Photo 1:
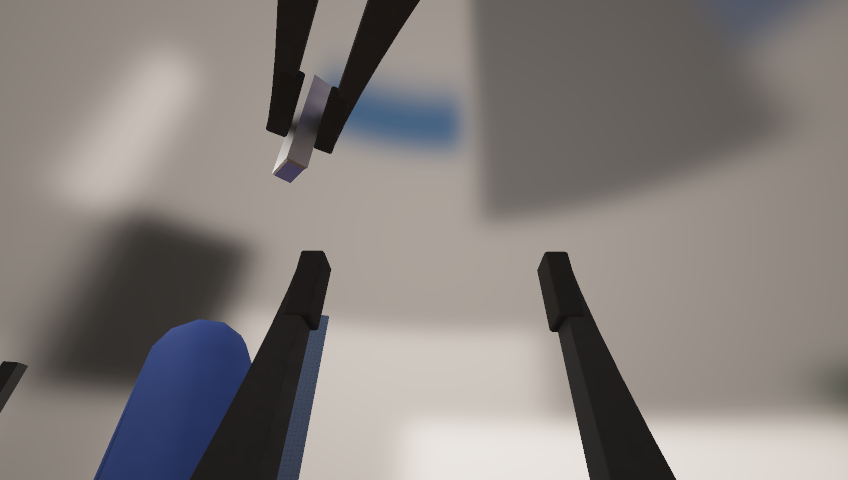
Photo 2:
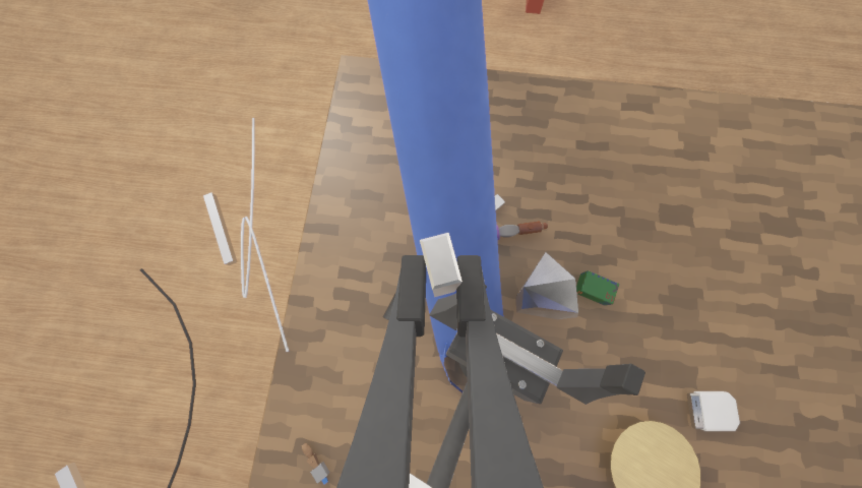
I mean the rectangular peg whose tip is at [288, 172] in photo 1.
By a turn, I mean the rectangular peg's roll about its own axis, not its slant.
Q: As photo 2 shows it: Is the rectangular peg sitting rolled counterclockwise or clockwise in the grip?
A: counterclockwise
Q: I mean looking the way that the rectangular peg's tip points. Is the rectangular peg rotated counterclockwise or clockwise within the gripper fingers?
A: counterclockwise
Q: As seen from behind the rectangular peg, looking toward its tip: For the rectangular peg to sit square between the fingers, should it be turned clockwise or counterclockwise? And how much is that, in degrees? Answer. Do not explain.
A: clockwise, 15 degrees
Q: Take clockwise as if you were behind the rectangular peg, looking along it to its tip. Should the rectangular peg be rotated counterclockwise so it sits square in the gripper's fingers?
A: no
